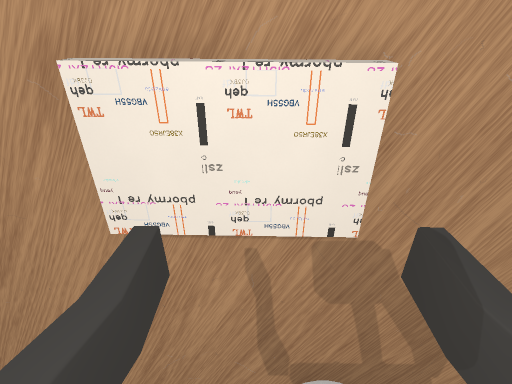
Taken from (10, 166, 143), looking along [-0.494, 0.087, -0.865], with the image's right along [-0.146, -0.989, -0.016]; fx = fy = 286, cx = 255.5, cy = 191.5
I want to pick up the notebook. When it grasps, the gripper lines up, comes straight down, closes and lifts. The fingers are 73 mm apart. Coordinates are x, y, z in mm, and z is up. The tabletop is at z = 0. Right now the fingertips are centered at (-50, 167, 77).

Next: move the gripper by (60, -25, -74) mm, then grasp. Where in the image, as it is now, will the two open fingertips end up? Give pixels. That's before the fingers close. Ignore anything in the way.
(231, 14) and (409, 12)

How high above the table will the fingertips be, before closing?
4 mm

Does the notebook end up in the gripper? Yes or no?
No
